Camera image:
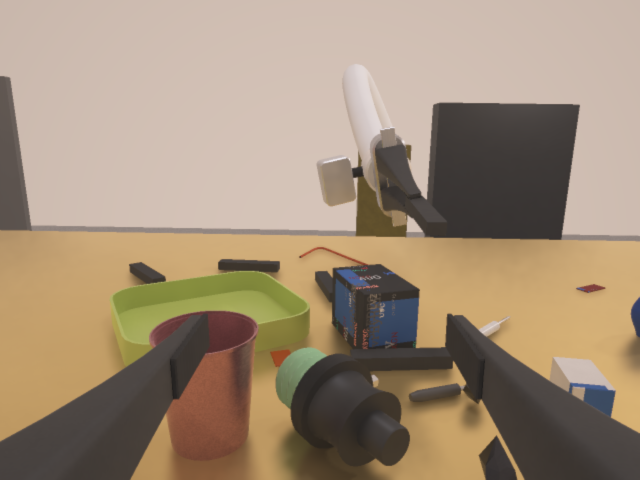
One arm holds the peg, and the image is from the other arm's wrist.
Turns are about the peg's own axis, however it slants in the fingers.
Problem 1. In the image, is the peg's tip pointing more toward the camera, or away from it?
Toward
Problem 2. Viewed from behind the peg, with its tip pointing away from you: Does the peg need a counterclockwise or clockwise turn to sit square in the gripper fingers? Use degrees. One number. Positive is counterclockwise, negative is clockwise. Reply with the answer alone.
-11.5
